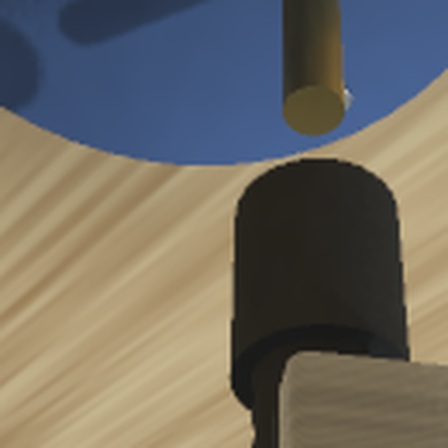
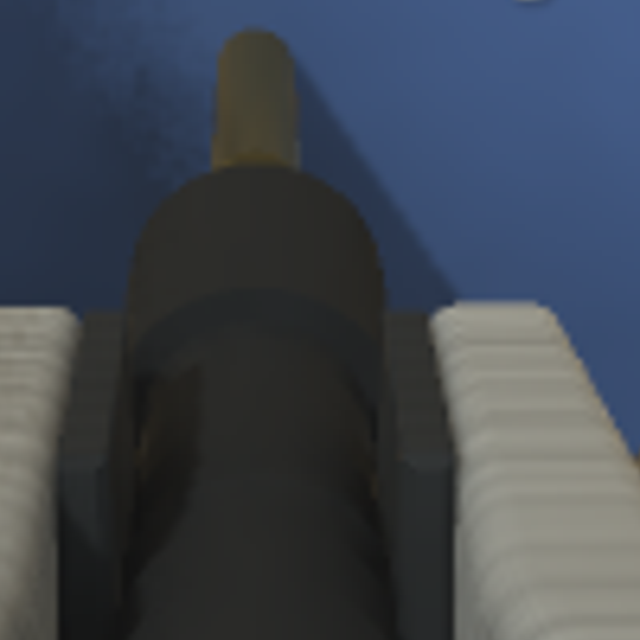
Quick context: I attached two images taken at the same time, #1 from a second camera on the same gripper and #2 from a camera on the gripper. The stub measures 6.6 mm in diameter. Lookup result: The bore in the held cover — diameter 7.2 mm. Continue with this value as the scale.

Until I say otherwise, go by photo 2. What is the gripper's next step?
It's lined up and straight, so push it straight on.
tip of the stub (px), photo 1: (313, 111)
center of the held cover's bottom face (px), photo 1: (316, 217)
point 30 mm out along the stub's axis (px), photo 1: (319, 336)
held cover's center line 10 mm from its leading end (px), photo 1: (318, 295)
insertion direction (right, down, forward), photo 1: [0.00, -0.84, 0.53]
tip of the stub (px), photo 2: (255, 196)
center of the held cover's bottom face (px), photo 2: (256, 281)
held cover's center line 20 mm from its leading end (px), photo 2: (256, 430)
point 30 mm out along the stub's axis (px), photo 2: (256, 386)
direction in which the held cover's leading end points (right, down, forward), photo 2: [0.00, -0.19, 0.98]
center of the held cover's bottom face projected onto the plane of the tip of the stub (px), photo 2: (255, 196)
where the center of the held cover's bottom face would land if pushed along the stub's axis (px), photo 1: (313, 111)
